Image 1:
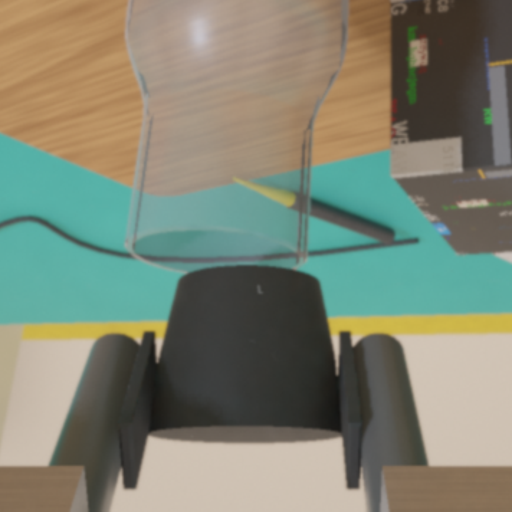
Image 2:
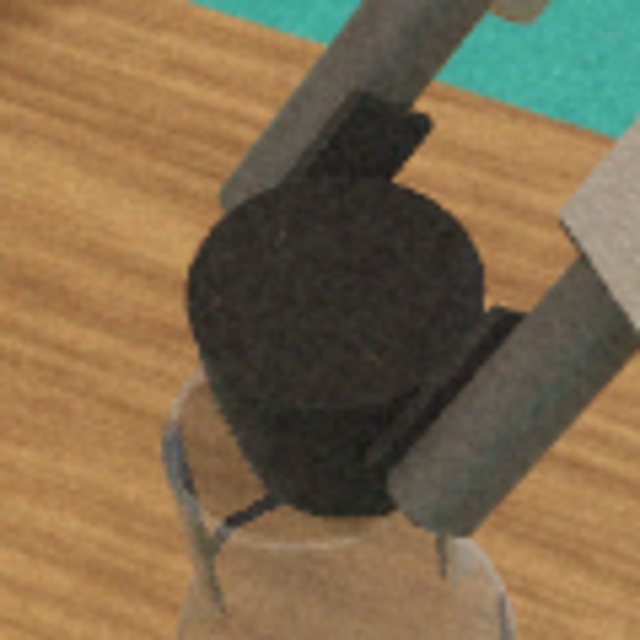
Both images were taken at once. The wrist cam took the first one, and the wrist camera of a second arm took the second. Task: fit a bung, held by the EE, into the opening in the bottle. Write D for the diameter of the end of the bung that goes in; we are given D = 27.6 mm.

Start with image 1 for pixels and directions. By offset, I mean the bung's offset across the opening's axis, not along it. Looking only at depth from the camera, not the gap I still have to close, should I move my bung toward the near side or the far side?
Toward the far side.
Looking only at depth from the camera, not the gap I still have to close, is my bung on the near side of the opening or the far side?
It's on the near side.
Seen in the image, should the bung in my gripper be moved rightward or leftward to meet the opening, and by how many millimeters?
Leftward, 5.9 mm
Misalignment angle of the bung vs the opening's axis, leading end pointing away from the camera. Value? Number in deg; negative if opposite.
1.0
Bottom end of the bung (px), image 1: [249, 284]
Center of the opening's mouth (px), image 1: [216, 255]
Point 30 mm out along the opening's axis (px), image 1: [198, 447]
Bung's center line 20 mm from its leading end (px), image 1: [246, 415]
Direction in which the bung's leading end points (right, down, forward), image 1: [0.00, -0.89, 0.46]
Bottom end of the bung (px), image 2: [351, 428]
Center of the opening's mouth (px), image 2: [303, 433]
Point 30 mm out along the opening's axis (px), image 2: [266, 240]
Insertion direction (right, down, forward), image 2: [0.03, 0.52, 0.85]
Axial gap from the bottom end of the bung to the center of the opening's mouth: 5.4 mm
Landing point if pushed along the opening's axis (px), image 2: [356, 460]
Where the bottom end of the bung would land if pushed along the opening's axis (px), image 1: [251, 251]
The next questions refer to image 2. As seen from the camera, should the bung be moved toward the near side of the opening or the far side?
far
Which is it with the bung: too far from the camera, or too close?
Too close to the camera, 4.9 mm.
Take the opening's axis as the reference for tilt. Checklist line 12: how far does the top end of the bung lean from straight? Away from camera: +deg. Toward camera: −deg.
-2.8°
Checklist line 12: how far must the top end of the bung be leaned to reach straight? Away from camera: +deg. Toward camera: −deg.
2.8°
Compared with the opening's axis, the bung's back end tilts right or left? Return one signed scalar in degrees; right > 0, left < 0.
1.6
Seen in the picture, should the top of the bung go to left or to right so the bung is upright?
left
